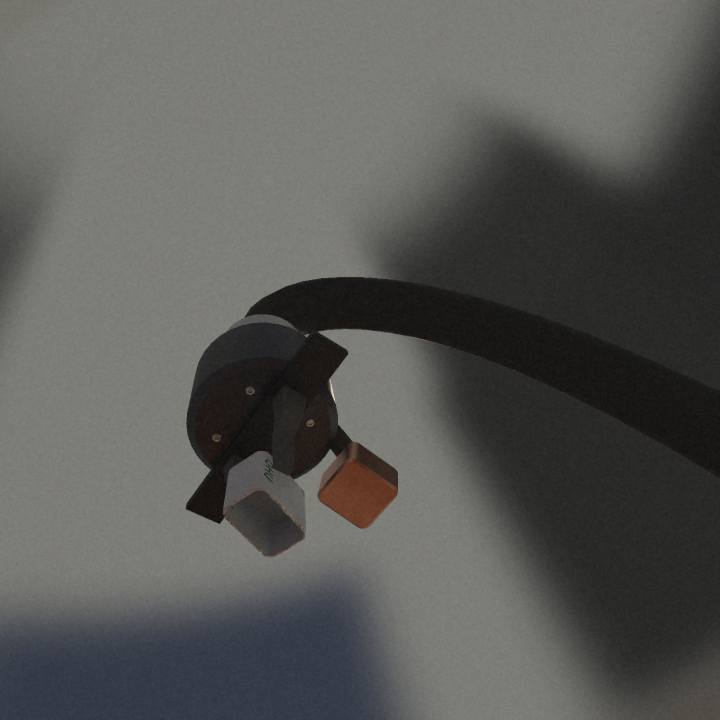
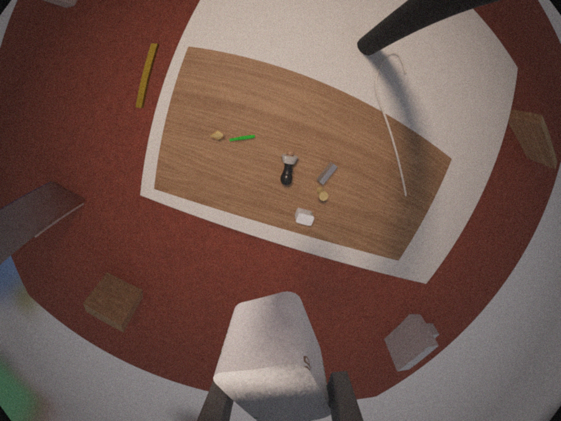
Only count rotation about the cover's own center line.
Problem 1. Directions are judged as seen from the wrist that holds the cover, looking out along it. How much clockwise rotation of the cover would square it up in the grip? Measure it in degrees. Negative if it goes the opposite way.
20
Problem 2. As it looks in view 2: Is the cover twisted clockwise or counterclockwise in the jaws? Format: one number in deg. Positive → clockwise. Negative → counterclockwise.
-20
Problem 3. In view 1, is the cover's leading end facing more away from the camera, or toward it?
Toward
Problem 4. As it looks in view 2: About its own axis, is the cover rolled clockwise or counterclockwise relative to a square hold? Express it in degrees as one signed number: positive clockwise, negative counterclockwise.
-20
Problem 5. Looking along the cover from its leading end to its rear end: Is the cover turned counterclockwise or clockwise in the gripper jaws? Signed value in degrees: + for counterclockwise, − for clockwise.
-20
